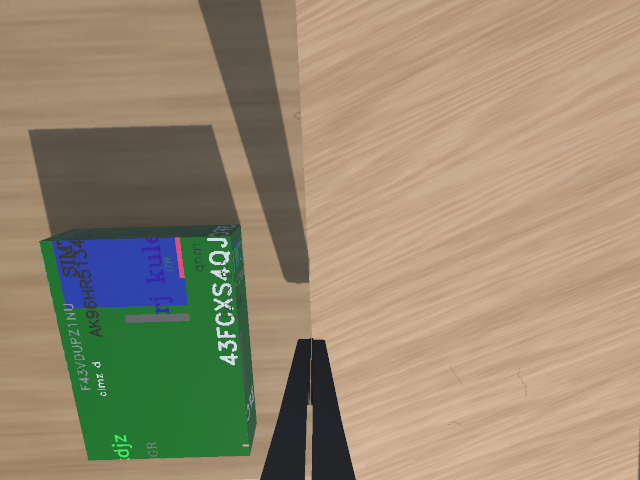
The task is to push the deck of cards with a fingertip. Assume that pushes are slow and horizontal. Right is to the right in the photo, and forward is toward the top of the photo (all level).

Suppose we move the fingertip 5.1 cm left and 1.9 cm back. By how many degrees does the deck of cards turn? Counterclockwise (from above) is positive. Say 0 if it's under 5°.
-26
